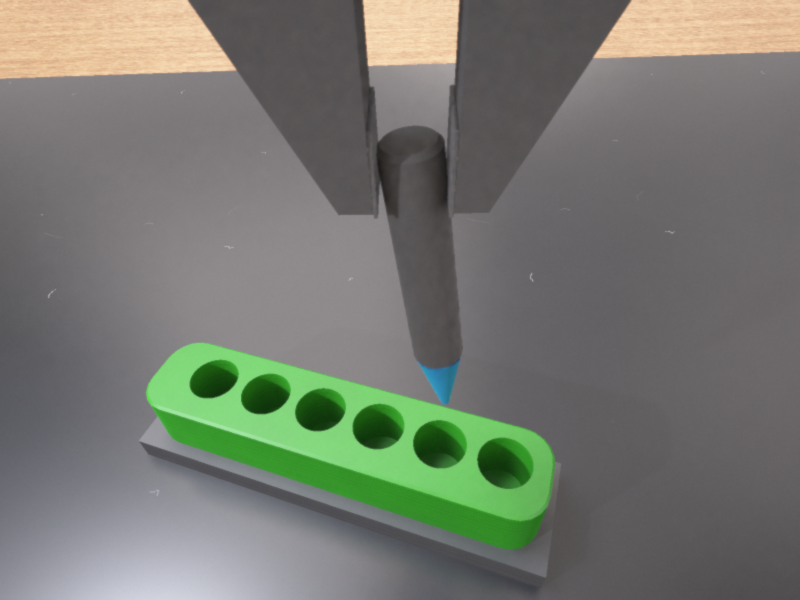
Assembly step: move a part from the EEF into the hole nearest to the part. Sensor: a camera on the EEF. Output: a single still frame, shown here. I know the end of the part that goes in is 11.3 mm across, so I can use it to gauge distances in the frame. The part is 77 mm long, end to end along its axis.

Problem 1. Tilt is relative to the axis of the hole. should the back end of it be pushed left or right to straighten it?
right

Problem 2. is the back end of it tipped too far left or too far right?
left

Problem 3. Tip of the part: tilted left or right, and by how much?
Right by 7°

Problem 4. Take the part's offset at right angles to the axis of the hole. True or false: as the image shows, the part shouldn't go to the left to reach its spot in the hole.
False

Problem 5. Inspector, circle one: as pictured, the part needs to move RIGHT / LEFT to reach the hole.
Left

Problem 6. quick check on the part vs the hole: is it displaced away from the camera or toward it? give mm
toward the camera, 6 mm
